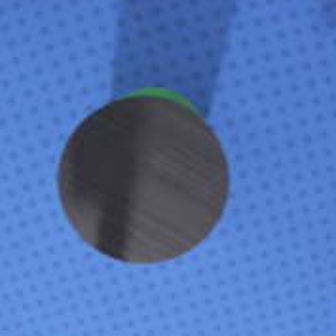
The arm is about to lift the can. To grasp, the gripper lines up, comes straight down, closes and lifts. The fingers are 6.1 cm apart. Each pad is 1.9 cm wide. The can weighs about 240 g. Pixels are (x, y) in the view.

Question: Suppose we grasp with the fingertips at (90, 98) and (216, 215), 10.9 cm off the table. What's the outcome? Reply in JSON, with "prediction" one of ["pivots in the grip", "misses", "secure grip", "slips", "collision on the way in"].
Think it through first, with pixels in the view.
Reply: Way in: clear.
The fingers overlap it by 2.5 cm from their tips.
Width at the pads: 5.2 cm
Once gripped, the pads press on it head-on.
Weight: about 240 g
Center of mass: (150, 150), 0.5 cm horizontally from the middle of where it's gripped
The pads can hold that.
Answer: {"prediction": "secure grip"}
